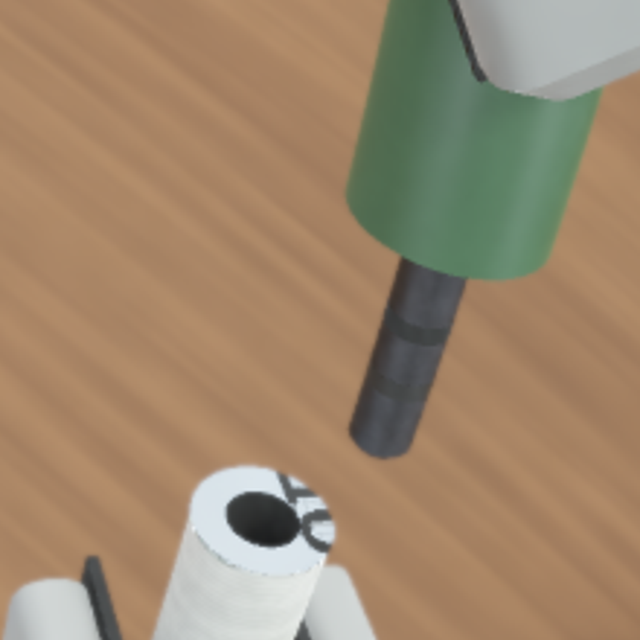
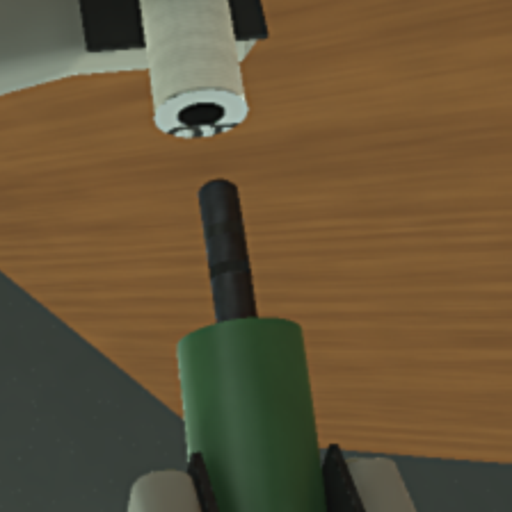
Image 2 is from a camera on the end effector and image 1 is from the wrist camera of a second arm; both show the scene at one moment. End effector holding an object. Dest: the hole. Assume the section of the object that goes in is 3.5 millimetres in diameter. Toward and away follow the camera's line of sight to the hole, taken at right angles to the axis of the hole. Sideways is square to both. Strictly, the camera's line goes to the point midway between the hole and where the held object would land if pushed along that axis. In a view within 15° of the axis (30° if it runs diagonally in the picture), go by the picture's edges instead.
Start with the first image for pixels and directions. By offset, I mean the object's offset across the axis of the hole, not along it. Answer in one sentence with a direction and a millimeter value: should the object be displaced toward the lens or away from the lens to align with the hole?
It should be displaced 5 mm toward the lens.

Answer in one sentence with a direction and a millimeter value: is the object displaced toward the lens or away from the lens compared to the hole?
It is displaced 5 mm away from the lens.

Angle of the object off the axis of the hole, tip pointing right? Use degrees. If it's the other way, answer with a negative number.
0.7

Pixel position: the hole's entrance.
[262, 519]

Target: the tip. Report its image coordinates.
[377, 443]

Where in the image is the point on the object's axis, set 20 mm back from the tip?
[481, 102]

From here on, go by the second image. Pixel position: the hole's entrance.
[201, 114]

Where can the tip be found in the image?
[216, 185]

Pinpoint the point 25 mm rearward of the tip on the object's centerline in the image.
[255, 471]

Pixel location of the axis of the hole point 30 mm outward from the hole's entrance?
[242, 473]

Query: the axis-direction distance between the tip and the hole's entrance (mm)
4 mm

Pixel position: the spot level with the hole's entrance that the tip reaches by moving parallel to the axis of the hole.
[211, 148]

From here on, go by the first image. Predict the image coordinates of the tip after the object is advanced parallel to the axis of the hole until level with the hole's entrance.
[359, 493]
